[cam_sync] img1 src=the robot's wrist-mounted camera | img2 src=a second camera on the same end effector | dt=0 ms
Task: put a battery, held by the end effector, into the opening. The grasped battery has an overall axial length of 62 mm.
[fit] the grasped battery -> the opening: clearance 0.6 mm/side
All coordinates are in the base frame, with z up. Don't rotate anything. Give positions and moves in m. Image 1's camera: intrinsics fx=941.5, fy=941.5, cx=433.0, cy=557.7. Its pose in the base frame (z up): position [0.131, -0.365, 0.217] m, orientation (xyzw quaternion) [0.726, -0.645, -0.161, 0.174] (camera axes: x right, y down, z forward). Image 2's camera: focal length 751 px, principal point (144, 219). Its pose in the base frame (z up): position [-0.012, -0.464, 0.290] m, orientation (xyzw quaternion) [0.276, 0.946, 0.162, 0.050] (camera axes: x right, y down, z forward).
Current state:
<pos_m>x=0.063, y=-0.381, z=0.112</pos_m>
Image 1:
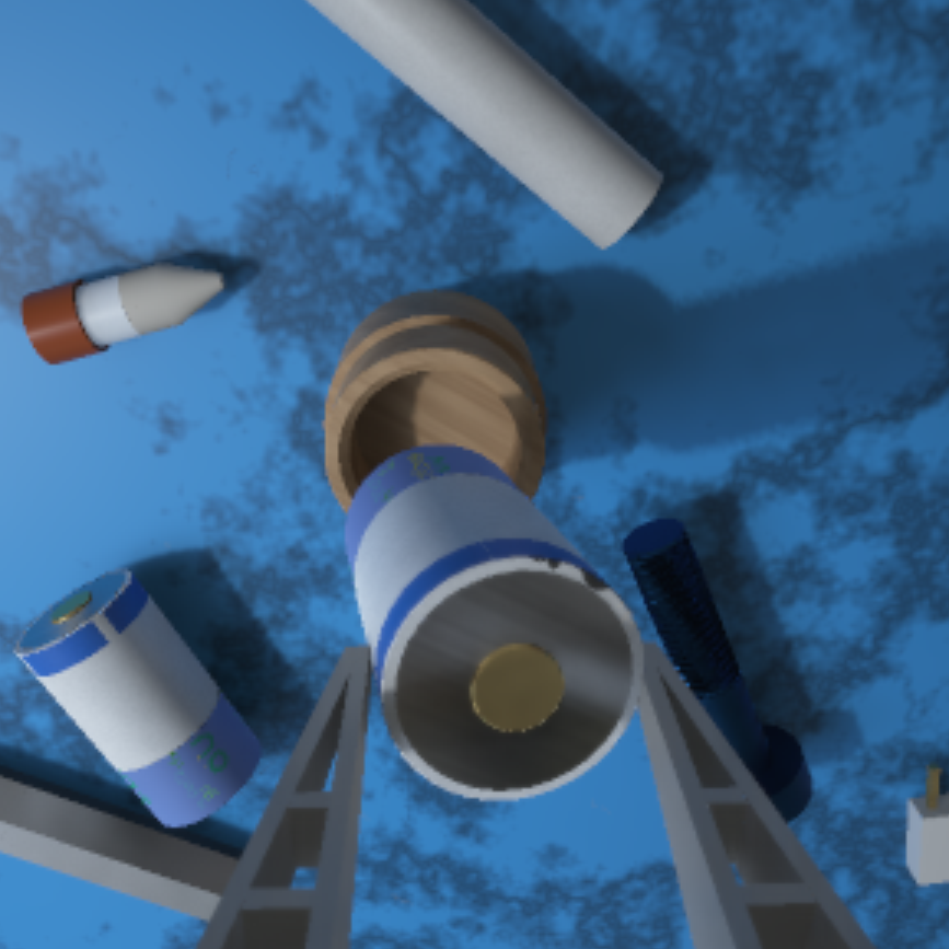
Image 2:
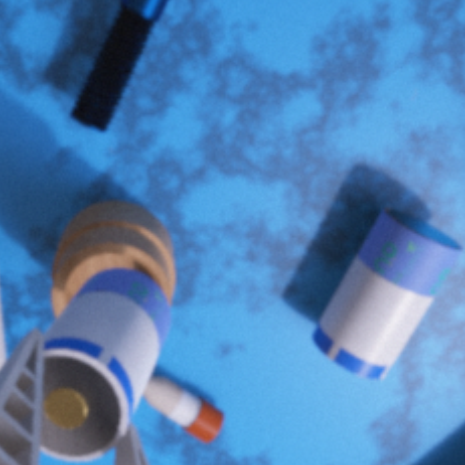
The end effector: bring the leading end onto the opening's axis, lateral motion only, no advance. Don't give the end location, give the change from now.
x=0.007, y=0.001, z=0.000

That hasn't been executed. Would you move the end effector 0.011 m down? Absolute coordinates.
x=0.063, y=-0.381, z=0.101
